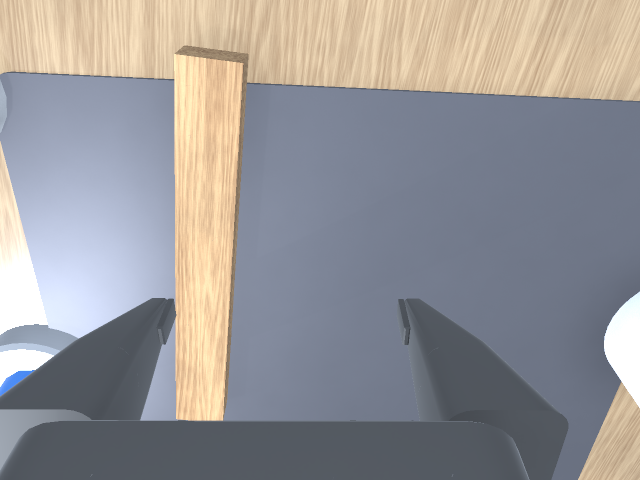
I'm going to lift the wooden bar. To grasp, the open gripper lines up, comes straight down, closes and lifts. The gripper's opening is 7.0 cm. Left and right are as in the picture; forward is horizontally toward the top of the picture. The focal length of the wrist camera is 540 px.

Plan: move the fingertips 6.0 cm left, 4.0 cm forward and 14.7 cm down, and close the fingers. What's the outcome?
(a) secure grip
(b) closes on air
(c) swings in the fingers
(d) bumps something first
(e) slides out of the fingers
a

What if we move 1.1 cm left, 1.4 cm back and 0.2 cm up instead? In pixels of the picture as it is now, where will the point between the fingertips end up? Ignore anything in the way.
[252, 345]

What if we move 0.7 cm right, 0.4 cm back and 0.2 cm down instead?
[308, 312]

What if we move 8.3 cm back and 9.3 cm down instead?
[300, 326]

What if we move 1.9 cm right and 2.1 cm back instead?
[346, 356]
